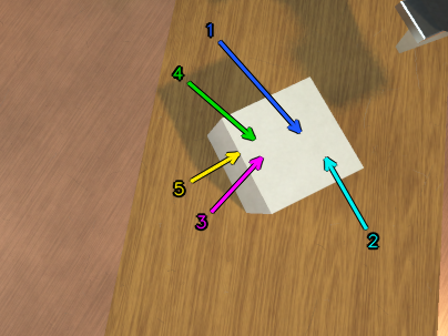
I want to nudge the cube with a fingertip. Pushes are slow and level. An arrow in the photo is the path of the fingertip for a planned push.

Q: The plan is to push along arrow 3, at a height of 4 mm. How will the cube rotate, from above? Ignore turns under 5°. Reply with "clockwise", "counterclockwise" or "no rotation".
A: no rotation
